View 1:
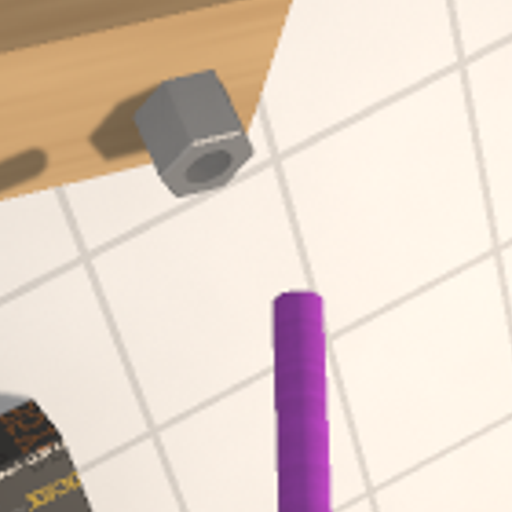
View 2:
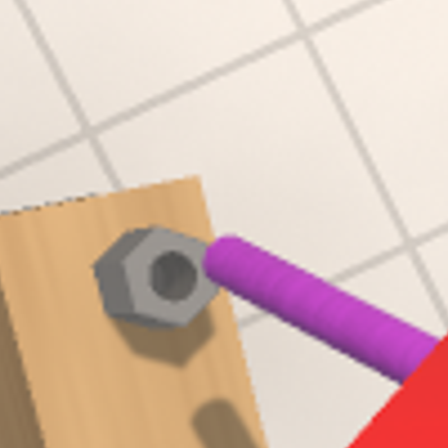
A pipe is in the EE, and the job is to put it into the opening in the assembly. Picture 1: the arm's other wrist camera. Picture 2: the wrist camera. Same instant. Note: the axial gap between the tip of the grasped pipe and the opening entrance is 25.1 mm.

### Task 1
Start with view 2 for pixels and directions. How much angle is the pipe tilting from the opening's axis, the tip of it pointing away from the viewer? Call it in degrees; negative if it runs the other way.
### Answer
-4
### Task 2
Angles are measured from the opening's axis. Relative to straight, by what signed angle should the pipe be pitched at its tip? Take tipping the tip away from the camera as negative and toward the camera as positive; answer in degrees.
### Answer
-4°
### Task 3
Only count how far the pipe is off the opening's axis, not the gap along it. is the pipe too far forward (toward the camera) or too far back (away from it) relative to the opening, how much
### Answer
too far forward, 4.3 mm
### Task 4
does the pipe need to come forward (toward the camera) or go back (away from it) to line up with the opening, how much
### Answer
back, 4.3 mm
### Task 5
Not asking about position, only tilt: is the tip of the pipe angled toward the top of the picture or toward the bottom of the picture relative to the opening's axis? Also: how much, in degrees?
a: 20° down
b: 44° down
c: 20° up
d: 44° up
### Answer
c
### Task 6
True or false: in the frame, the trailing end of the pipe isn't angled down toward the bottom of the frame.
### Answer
False
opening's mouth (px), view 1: (208, 167)
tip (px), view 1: (297, 303)
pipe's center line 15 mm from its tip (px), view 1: (301, 408)
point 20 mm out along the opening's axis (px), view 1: (263, 290)
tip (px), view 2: (226, 260)
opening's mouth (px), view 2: (173, 276)
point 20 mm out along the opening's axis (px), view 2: (240, 269)
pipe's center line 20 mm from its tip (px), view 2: (317, 308)
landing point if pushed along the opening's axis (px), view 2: (142, 270)
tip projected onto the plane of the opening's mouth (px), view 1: (226, 145)
